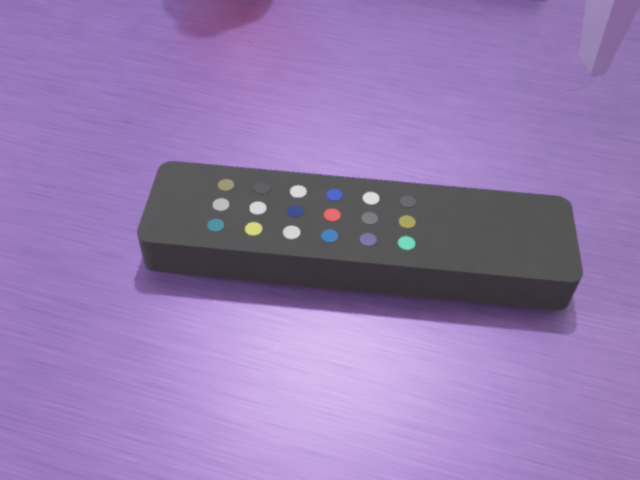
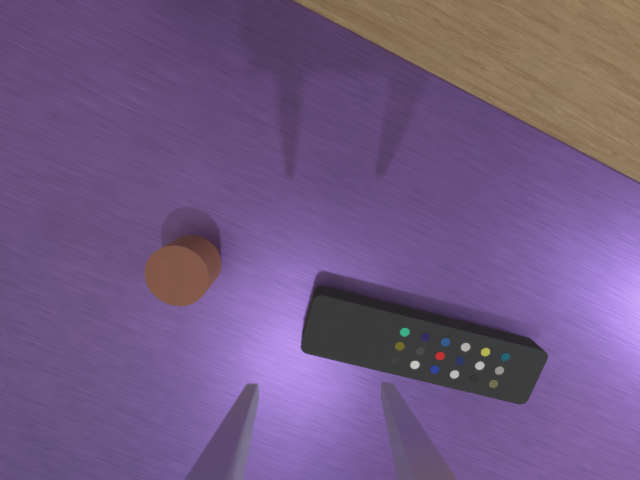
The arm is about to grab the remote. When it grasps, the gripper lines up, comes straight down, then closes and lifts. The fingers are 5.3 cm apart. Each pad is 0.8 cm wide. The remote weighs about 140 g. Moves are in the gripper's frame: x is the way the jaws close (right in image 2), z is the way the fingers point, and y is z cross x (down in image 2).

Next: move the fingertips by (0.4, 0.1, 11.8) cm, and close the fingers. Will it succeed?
No.

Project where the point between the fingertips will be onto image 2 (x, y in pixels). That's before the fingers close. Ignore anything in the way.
(324, 290)

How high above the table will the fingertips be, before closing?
0.8 cm
